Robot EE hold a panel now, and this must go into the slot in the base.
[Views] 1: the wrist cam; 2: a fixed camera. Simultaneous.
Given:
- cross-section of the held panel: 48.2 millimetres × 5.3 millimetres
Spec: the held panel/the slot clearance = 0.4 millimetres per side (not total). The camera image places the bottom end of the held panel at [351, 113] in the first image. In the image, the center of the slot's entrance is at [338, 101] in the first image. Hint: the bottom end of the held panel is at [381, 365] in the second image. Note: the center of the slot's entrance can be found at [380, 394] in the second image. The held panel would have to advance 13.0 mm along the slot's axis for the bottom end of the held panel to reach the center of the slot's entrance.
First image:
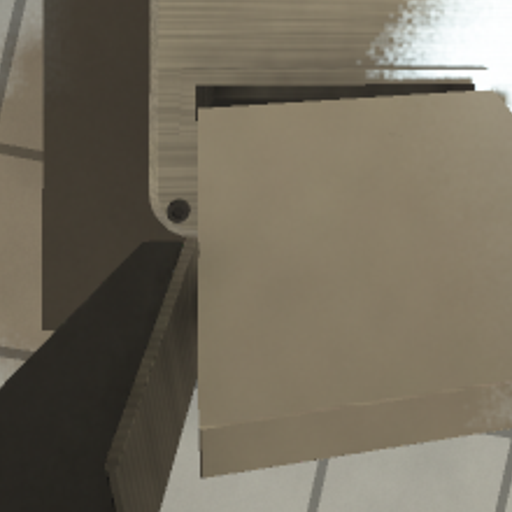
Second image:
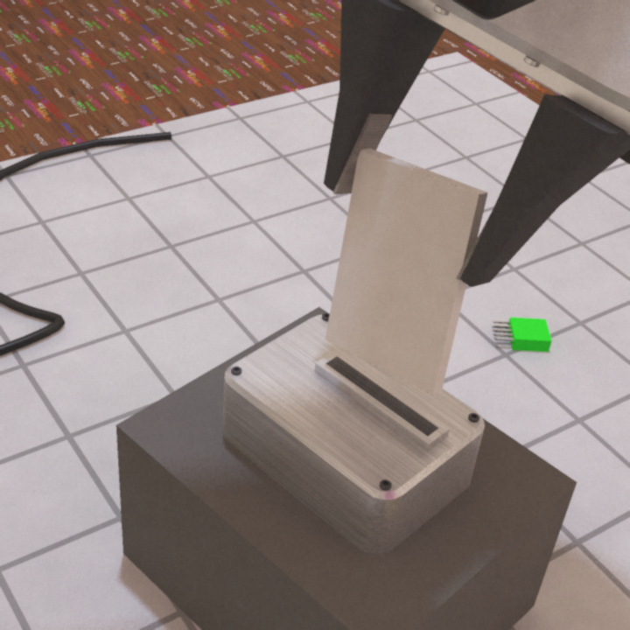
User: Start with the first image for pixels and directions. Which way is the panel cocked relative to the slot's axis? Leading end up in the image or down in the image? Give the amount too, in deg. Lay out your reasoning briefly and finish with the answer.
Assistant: Leading end at [351, 113]
50 mm back along its center line: [420, 283]
If it were straight, that would be at [365, 179]
The difference has a component of 110.3 px down in the image
At about 8.95 px/mm, that's 110.3 / 8.95 = 12.3 mm
Its rear end leans asin(12.3 / 50) = 14° that way, so its leading end points up in the image
Final answer: Up, 14 degrees
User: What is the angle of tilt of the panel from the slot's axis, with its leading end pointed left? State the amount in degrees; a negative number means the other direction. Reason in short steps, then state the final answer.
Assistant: Leading end at [351, 113]
50 mm back along its center line: [420, 283]
If it were straight, that would be at [365, 179]
The difference has a component of 55.7 px right
At about 8.98 px/mm, that's 55.7 / 8.98 = 6.2 mm
Its rear end leans asin(6.2 / 50) = 7° that way, so its leading end points left
Final answer: 7
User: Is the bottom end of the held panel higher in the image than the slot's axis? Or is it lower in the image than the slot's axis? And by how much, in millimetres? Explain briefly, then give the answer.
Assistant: Leading end at [351, 113], slot at [338, 101]
Gap along the axis ≈ 13.0 mm
Pushed straight in, it lands at [348, 102]
Its miss has a component of 1.1 px down in the image
Scale that way ≈ 5.64 px/mm
Offset = 1.1 / 5.64 = 0.2 mm
Final answer: Lower, 0.2 mm
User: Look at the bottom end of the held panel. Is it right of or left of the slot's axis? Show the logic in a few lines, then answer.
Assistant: Leading end at [351, 113], slot at [338, 101]
Gap along the axis ≈ 13.0 mm
Pushed straight in, it lands at [348, 102]
Its miss has a component of 10.5 px right
Scale that way ≈ 5.69 px/mm
Offset = 10.5 / 5.69 = 1.8 mm
Final answer: Right
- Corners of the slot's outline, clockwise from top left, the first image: [195, 85], [475, 83], [475, 118], [195, 120]
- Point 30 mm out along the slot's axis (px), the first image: [342, 129]
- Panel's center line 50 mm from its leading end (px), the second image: [408, 231]
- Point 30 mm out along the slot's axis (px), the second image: [391, 330]
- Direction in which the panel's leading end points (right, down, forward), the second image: [-0.16, 0.90, 0.40]
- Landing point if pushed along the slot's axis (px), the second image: [377, 391]
